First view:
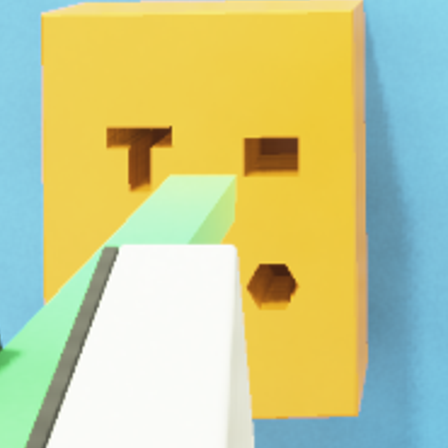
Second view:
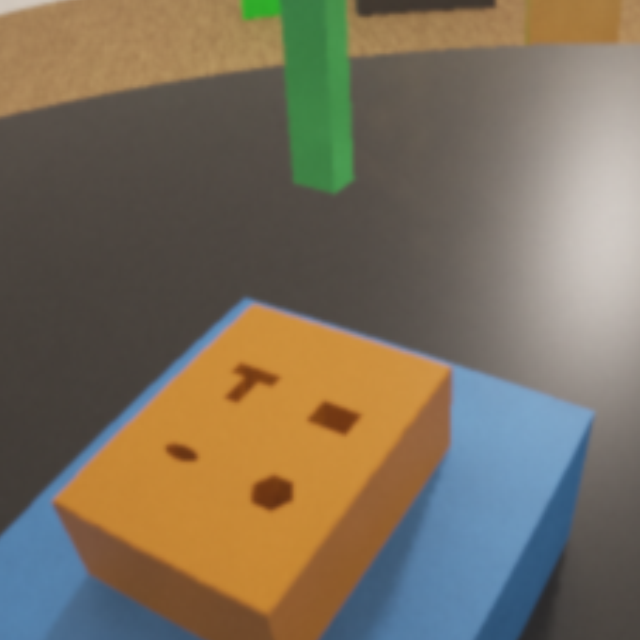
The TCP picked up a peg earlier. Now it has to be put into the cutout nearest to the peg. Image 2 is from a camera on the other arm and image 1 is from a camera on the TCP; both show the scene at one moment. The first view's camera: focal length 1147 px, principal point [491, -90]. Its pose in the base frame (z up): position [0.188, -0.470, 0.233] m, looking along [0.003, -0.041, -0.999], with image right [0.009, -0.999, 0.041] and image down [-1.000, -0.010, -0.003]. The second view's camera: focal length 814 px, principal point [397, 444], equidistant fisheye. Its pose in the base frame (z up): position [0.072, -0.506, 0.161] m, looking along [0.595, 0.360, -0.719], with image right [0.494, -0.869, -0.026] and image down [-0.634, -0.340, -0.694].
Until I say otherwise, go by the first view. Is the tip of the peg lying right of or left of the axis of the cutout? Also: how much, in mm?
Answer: Left, 1.0 mm
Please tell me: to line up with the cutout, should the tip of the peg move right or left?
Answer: Right
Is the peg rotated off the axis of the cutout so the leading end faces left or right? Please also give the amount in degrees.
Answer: Left, 1 deg
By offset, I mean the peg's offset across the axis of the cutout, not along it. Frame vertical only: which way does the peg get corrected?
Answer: Toward the bottom
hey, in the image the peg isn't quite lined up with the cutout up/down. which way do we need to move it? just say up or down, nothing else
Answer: down
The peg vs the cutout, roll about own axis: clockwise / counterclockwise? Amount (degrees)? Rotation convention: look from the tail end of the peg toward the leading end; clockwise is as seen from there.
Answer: Clockwise, 2 deg
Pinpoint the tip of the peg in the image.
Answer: [202, 197]
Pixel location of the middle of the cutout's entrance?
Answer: [271, 156]
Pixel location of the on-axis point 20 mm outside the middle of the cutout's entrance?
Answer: [247, 190]
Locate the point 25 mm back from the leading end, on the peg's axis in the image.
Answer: [148, 267]
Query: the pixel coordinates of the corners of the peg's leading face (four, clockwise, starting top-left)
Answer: [170, 175], [235, 175], [235, 219], [169, 219]
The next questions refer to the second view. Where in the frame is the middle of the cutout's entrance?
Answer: [334, 417]
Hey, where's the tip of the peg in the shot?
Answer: [323, 180]
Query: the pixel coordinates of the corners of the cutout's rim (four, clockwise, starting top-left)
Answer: [323, 400], [363, 414], [345, 436], [305, 420]
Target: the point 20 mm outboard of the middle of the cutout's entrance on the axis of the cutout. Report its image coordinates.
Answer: [324, 324]
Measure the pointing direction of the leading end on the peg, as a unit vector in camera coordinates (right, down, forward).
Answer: [0.00, 0.69, 0.72]
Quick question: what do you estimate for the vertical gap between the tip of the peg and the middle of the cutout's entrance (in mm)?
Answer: 42.4 mm
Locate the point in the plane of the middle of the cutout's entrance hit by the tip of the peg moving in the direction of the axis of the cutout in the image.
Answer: [343, 399]
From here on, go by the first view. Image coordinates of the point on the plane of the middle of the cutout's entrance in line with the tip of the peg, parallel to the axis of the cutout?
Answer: [264, 125]
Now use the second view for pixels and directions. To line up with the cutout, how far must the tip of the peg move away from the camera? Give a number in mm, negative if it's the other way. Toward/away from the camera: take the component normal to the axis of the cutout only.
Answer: -4.3
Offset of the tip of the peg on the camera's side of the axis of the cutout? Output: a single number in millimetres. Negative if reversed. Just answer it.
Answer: -4.3
